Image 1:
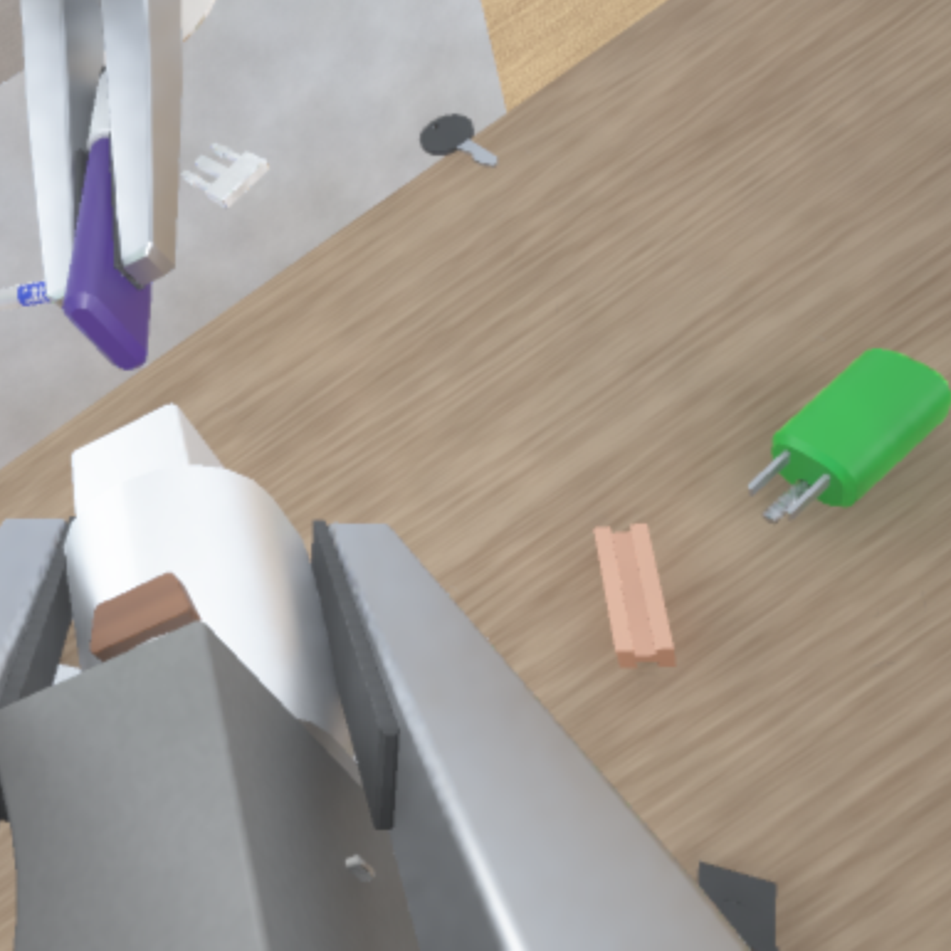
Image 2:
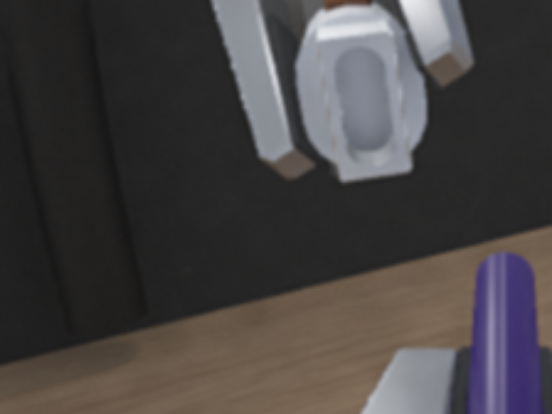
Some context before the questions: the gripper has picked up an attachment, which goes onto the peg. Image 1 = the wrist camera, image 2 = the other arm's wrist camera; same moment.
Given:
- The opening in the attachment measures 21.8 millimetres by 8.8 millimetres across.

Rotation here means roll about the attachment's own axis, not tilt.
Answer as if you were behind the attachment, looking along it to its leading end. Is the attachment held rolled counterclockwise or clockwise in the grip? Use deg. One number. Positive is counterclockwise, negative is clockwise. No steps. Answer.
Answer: 28
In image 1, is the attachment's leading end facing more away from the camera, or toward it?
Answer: Away
